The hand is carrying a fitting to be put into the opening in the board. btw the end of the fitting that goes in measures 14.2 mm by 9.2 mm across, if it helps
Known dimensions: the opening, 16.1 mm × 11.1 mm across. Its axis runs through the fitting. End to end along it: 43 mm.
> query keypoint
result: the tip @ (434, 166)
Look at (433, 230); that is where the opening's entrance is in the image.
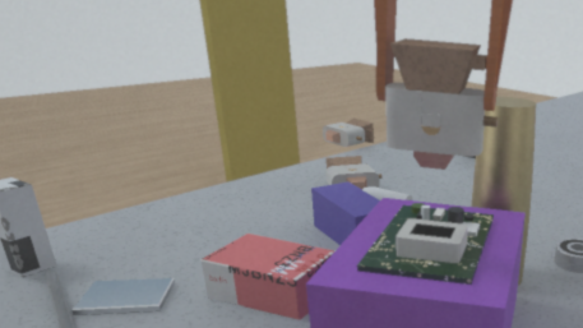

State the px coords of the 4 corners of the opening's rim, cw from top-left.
(416, 223), (455, 227), (450, 238), (409, 233)

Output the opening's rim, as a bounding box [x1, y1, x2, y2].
[409, 223, 455, 238]

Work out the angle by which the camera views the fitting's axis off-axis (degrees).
73

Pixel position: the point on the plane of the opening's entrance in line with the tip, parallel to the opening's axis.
(433, 230)

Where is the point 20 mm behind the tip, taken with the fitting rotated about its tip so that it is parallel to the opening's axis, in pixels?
(435, 112)
